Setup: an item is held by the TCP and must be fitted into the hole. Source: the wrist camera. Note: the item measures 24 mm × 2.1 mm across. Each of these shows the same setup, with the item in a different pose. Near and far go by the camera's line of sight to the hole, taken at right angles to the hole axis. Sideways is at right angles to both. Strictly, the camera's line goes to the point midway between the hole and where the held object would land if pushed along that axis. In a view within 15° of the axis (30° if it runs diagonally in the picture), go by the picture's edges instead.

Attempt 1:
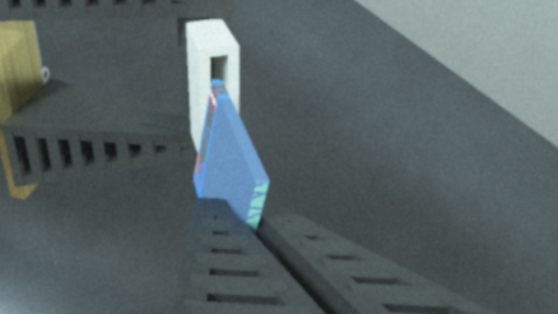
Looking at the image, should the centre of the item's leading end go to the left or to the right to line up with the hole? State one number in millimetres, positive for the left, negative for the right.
-4.0

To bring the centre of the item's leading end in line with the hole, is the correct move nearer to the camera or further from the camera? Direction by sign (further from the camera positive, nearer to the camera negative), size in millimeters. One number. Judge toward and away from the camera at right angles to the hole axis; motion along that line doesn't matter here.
-0.9

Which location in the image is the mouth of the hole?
(220, 111)

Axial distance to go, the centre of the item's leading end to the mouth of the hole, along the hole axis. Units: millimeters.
3.8 mm

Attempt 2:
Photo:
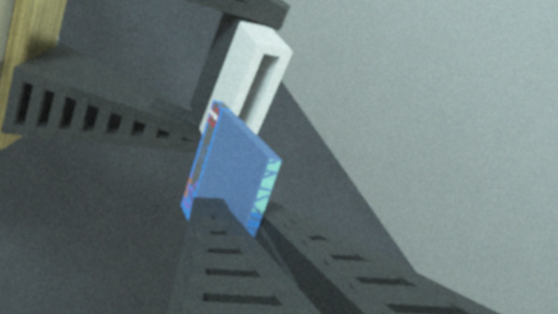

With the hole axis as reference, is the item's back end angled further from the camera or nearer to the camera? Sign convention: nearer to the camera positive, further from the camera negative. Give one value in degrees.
9.5

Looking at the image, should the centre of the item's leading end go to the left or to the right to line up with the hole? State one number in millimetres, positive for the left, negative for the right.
-13.4

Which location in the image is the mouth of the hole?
(250, 107)

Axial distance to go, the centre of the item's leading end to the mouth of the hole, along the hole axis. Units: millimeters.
11.1 mm

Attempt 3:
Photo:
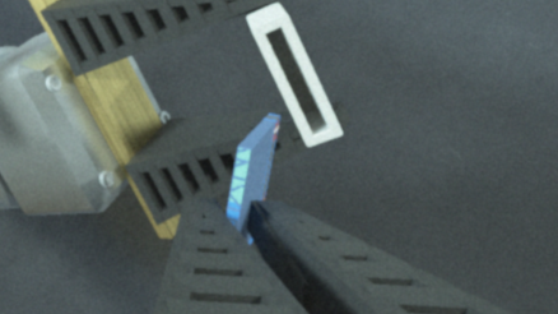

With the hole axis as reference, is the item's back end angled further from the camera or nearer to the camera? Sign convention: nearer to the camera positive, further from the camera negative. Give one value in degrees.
15.9

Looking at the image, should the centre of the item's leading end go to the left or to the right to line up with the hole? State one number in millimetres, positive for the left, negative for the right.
-12.0

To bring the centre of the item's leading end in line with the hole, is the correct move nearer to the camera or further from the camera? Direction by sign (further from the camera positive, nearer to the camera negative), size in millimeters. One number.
-11.2

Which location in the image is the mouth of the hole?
(297, 82)

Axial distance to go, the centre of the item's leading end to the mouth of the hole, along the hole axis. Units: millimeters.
13.2 mm

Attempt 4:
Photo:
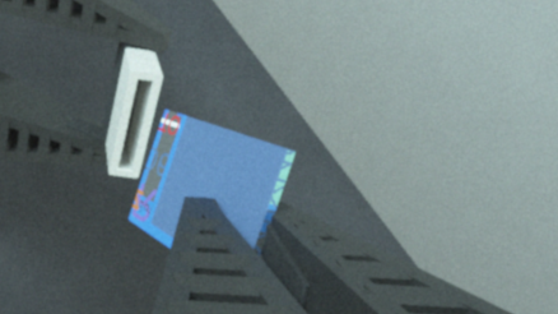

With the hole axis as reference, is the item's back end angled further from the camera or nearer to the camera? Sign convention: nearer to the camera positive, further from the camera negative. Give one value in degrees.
10.0

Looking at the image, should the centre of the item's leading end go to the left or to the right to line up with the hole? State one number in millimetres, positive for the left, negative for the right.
1.7

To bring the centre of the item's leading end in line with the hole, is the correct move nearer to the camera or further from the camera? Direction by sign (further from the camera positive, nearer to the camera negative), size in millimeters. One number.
3.3

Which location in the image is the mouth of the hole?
(134, 127)

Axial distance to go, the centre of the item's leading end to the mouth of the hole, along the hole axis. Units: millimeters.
21.6 mm

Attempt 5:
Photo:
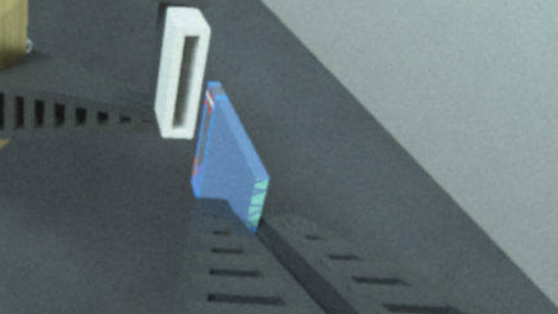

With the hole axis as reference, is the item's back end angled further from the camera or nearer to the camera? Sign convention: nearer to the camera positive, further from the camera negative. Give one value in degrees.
0.0

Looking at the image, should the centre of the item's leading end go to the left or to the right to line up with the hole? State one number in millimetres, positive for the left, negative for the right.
0.0

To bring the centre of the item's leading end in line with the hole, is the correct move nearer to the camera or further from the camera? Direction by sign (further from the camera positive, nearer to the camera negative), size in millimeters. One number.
0.0

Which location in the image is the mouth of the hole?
(185, 85)

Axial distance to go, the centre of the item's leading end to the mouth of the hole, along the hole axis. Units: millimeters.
22.6 mm
